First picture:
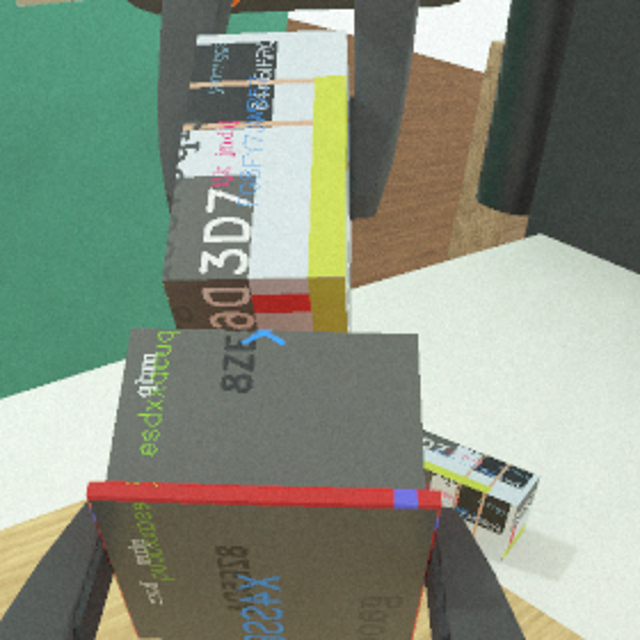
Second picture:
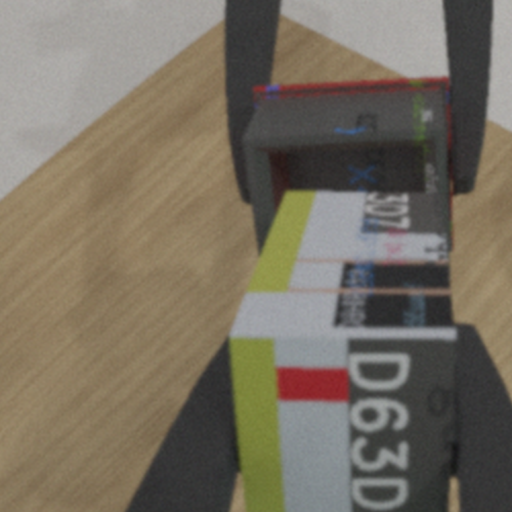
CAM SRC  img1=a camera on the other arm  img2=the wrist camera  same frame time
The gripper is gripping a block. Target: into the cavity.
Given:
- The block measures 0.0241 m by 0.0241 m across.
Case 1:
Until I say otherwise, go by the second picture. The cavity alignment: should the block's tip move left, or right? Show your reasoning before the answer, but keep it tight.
Tip at (363, 263), cavity at (350, 224)
Gap along the axis ≈ 14.5 mm
Pushed straight in, it lands at (366, 223)
Its miss has a component of 15.9 px right
Scale that way ≈ 5.72 px/mm
Offset = 15.9 / 5.72 = 2.8 mm
Answer: Left

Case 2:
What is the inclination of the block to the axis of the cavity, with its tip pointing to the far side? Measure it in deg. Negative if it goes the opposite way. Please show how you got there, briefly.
Tip at (363, 263)
30 mm back along its center line: (353, 350)
If it were straight, that would be at (354, 373)
The difference has a component of 21.5 px to the near side
At about 6.18 px/mm, that's 21.5 / 6.18 = 3.5 mm
Its back end leans asin(3.5 / 30) = 7° that way, so its tip points to the far side
Answer: 7

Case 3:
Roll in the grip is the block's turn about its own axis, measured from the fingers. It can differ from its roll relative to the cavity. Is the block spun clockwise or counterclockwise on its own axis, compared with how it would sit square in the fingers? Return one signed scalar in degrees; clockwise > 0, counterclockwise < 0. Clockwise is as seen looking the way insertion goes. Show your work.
Across its tip, its midline runs from (288, 262) to (438, 264)
Square in the fingers, that would run from (288, 262) to (438, 264)
So it's rolled about 0°
Answer: 0

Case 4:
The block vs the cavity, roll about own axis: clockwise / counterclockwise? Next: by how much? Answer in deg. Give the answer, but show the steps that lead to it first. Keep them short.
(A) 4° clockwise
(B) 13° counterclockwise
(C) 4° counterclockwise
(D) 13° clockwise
Across its tip, its midline runs from (288, 262) to (438, 264)
Matched to the cavity, that would run from (289, 267) to (438, 260)
So it's rolled about 4° clockwise
Answer: A

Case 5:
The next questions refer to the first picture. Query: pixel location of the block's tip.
(261, 329)

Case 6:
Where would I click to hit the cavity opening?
(277, 415)

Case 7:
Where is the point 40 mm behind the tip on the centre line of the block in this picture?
(274, 126)

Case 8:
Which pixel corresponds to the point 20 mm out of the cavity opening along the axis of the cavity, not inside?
(283, 301)

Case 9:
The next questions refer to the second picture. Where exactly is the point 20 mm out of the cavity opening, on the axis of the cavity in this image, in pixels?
(343, 282)

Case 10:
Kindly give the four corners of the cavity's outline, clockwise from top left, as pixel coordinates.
(266, 158), (424, 149), (430, 287), (283, 293)

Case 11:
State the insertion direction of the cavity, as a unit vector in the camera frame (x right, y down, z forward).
[0.00, -0.45, 0.89]

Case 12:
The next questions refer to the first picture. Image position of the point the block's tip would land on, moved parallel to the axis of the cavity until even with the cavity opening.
(255, 413)

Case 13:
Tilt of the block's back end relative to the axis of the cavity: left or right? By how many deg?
Left, 1°
